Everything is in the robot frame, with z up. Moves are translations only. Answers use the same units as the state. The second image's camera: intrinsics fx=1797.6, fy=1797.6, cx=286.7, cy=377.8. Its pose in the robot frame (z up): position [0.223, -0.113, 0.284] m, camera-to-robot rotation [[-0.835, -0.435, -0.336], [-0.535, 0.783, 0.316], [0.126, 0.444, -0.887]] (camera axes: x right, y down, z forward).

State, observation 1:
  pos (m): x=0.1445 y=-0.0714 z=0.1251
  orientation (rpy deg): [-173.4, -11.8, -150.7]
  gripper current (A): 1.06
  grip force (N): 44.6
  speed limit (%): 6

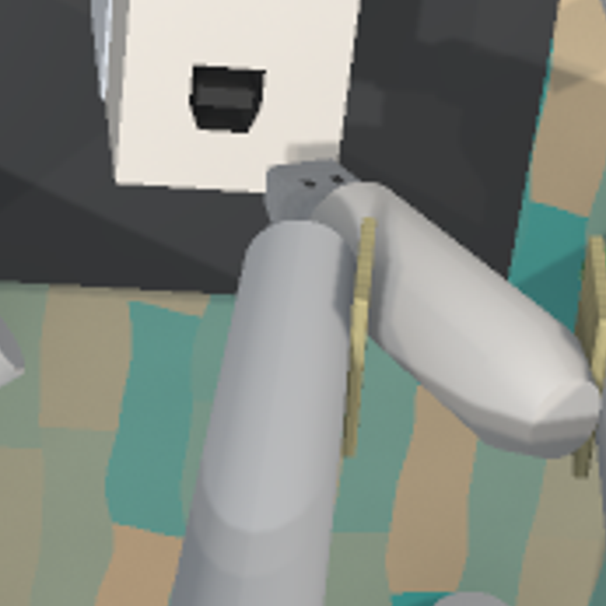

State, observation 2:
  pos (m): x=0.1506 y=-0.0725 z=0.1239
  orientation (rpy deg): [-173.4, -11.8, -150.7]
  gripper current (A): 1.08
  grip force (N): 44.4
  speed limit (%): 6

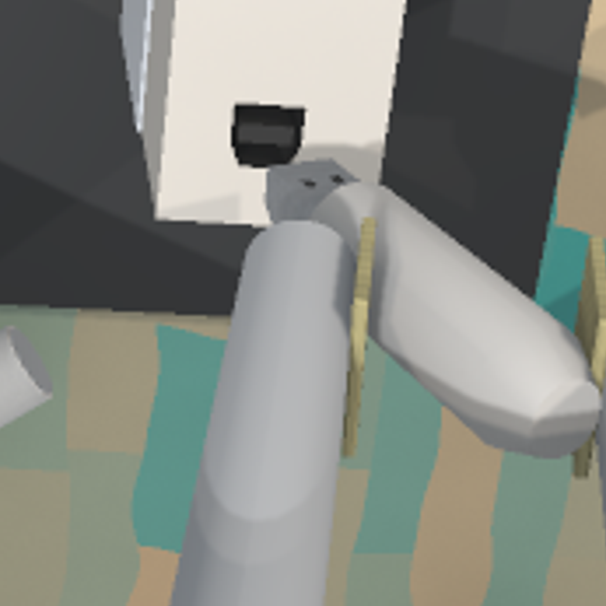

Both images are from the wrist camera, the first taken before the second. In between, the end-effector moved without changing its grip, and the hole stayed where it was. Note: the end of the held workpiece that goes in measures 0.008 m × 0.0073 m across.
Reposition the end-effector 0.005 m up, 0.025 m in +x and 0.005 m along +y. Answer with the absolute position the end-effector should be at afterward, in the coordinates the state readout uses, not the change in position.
x=0.1756 y=-0.0675 z=0.1289
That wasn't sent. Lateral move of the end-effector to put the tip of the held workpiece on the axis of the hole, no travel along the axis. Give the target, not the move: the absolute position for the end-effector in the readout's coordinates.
x=0.1542 y=-0.0741 z=0.1239
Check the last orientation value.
[-173.4, -11.8, -150.7]
